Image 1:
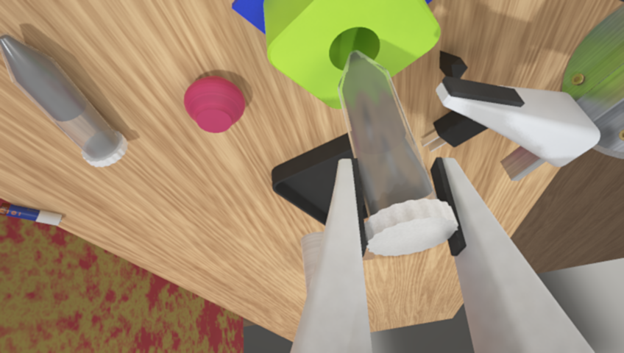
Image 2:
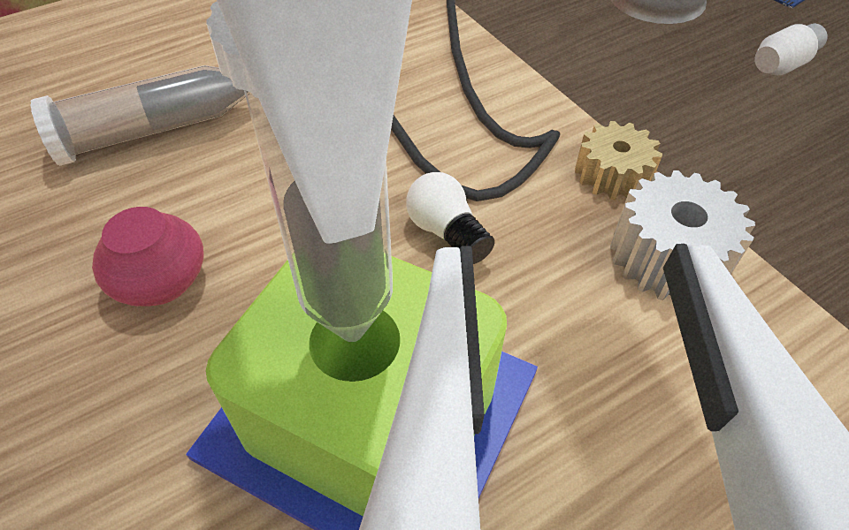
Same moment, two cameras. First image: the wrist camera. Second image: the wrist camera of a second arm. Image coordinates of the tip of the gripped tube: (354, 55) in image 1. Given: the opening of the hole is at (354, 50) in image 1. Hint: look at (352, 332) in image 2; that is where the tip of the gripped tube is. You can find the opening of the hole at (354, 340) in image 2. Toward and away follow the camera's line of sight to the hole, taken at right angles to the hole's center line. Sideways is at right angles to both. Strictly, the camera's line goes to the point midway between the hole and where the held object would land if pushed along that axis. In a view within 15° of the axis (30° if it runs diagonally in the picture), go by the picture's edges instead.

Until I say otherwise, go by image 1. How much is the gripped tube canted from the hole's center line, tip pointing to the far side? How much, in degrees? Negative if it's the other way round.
0
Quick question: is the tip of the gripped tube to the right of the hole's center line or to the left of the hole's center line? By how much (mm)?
0.6 mm left
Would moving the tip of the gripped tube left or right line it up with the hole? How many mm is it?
0.6 mm right
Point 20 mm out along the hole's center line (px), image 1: (363, 79)
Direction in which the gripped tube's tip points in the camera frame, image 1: [-0.13, -0.82, 0.56]
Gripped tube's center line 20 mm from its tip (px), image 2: (345, 287)
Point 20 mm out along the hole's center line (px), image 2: (348, 297)
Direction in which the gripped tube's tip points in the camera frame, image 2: [0.01, 0.61, 0.79]
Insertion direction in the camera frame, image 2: [0.01, 0.61, 0.79]
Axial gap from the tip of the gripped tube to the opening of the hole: 3.3 mm
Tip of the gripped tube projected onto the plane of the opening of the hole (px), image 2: (353, 339)
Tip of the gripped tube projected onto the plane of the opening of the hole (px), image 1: (353, 51)
